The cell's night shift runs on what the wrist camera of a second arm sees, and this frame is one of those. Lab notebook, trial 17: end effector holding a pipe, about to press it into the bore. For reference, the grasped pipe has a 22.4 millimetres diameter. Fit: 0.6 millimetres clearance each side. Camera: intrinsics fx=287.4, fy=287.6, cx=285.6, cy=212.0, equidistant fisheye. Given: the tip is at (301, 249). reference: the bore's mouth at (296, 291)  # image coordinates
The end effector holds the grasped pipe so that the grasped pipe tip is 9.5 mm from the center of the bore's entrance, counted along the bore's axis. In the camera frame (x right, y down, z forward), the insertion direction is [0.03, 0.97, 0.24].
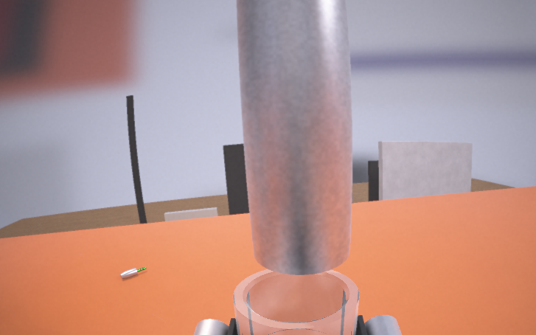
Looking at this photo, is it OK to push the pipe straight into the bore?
Not yet. Tilt the pipe's rear end 6° away from the viewer, pivoting on its tip. Move the pipe 1.5 mm to the left and 3.0 mm toward the viewer. Then guide it straight in.
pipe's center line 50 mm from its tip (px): (292, 23)
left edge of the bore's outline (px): (246, 291)
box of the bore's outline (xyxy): [246, 270, 345, 319]
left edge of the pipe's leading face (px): (254, 250)
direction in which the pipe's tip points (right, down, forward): [0.05, 0.94, 0.34]
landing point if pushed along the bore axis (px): (302, 285)
